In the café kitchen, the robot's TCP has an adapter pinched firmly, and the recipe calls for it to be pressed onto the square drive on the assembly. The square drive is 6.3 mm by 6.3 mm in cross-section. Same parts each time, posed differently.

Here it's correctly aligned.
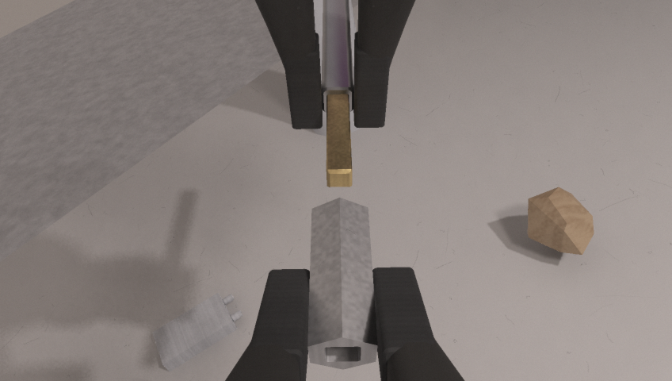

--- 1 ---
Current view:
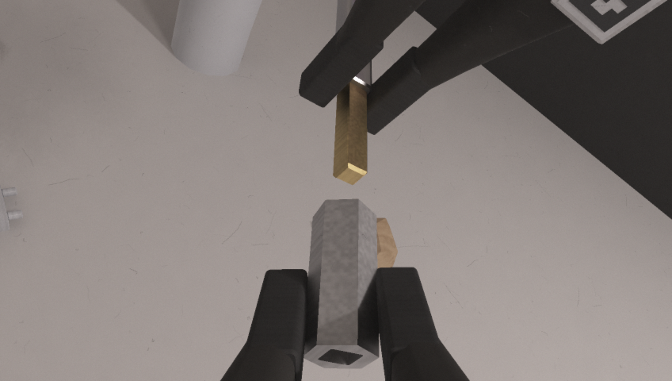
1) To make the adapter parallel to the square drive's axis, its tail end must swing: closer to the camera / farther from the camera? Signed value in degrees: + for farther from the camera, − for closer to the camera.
0.0
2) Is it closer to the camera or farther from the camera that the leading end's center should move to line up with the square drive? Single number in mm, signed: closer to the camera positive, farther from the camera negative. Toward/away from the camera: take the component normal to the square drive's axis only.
0
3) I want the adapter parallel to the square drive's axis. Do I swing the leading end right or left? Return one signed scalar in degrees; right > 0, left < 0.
0.0
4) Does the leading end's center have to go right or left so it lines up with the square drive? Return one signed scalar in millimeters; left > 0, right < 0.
-1
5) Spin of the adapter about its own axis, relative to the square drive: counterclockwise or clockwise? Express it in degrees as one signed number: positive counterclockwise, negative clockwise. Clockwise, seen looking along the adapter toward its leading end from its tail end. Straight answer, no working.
+10.4
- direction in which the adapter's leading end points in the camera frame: [0.04, -0.79, 0.61]

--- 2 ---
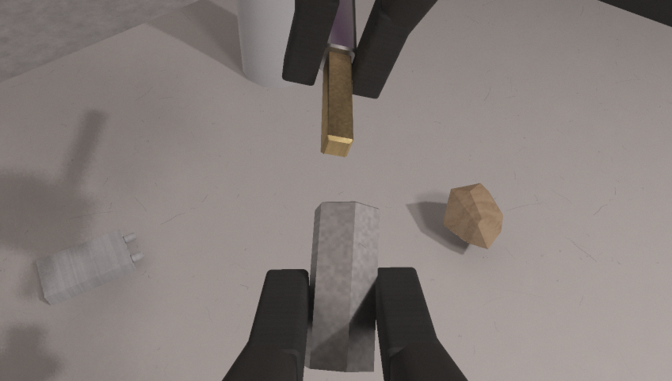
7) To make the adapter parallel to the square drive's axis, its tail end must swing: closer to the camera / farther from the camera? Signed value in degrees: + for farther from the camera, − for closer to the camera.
-20.9
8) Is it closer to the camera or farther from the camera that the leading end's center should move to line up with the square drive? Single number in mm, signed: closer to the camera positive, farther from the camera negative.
+3
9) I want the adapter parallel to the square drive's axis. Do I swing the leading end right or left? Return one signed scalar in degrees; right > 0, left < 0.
-3.5
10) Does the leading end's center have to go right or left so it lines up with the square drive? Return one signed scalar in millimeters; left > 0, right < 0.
+2
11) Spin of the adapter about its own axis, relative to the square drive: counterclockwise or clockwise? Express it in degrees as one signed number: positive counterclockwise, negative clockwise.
+1.2
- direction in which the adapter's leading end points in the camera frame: [0.06, -0.96, 0.27]

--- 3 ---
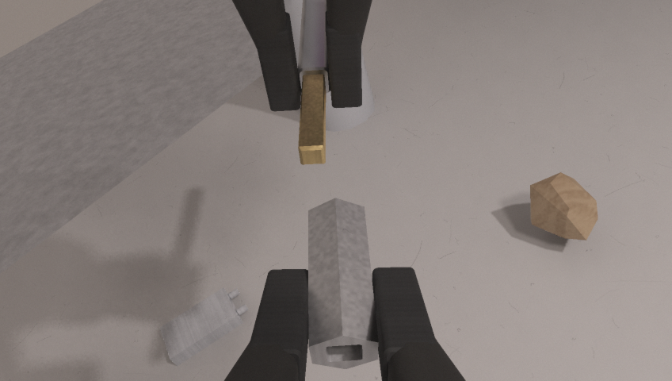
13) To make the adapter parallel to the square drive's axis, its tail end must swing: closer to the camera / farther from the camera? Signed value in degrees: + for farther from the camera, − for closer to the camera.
+1.1
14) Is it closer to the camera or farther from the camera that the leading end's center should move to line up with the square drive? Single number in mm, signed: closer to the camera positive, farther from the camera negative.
+3
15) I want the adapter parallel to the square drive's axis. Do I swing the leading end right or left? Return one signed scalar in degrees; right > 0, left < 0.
+1.7
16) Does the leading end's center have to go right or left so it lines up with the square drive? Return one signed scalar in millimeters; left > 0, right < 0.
+6
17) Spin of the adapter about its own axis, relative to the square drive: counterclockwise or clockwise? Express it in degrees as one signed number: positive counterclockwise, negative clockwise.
-0.2
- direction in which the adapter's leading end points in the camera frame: [-0.04, -0.74, 0.67]

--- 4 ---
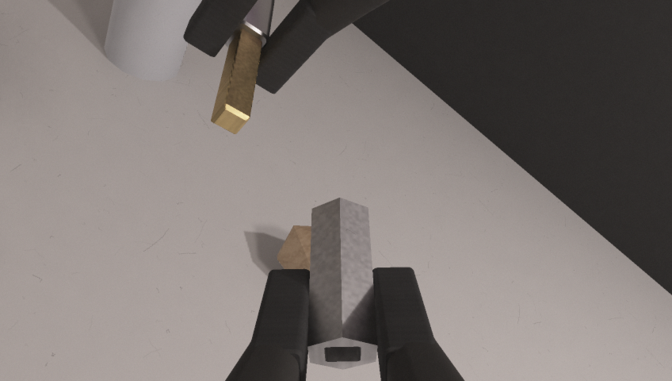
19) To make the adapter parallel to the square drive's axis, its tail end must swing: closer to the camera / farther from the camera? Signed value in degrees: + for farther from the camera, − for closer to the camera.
0.0
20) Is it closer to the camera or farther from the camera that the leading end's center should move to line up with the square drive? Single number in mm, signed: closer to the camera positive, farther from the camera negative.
+17
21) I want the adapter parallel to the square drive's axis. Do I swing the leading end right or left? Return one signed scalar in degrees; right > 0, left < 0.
0.0
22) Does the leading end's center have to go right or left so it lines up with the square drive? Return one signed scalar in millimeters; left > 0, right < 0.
+26
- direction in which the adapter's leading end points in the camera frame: [-0.01, -0.75, 0.66]

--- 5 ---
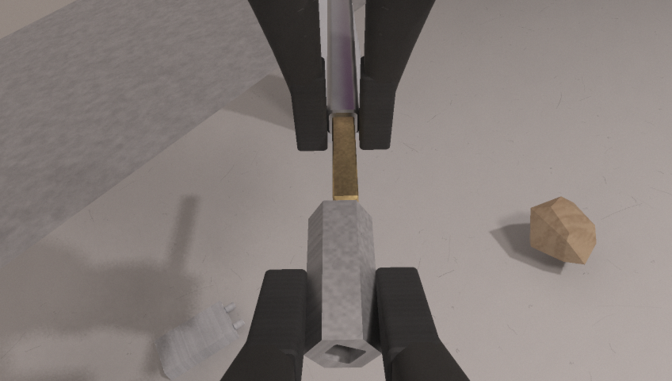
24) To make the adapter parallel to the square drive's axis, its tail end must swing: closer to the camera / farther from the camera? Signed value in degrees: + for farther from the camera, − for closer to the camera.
0.0
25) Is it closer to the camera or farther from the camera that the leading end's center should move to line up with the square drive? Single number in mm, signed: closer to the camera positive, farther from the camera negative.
-4
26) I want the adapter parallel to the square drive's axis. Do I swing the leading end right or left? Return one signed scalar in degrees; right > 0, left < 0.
0.0
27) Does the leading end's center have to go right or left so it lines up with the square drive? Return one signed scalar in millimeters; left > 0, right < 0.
-1
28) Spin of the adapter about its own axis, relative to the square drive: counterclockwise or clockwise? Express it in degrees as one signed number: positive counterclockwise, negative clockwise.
-29.7
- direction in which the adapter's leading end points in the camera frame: [-0.01, -0.75, 0.66]

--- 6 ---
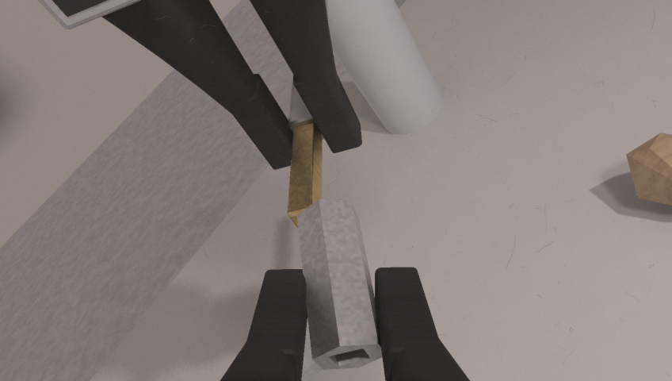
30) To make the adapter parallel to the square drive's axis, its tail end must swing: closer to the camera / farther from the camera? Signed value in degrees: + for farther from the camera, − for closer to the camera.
-4.1
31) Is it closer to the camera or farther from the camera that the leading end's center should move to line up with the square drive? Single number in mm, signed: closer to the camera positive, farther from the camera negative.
-4
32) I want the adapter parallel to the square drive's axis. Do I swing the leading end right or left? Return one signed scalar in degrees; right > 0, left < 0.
+7.4
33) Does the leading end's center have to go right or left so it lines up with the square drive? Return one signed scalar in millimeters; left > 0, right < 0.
+6
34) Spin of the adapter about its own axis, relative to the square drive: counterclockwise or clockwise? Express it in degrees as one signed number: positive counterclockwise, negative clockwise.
-4.5
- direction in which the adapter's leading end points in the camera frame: [-0.14, -0.79, 0.60]

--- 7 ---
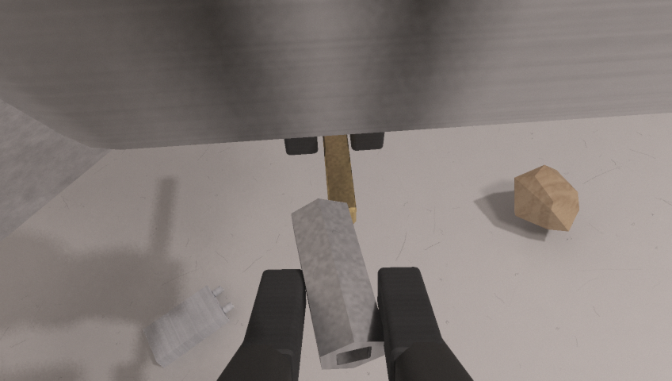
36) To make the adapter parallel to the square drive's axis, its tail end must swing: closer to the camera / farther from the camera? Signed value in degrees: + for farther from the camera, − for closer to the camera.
+0.1
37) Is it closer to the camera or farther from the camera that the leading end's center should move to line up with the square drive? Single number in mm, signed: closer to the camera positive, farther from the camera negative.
-3
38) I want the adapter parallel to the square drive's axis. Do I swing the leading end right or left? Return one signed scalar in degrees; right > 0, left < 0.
+8.2
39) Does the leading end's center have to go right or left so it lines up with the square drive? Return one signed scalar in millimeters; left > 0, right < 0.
-5
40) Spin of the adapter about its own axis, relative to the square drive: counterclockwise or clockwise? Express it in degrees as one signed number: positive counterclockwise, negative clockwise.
0.0
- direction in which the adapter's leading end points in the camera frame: [-0.22, -0.77, 0.59]
